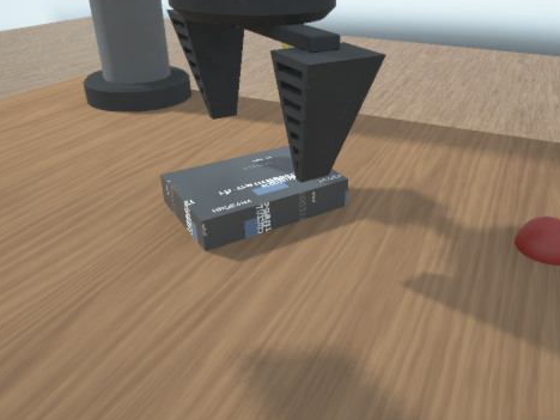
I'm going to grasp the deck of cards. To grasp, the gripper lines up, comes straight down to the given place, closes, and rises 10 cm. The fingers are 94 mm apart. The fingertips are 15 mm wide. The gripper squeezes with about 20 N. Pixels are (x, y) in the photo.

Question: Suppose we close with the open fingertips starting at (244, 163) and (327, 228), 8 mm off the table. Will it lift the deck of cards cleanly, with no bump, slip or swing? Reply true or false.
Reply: true
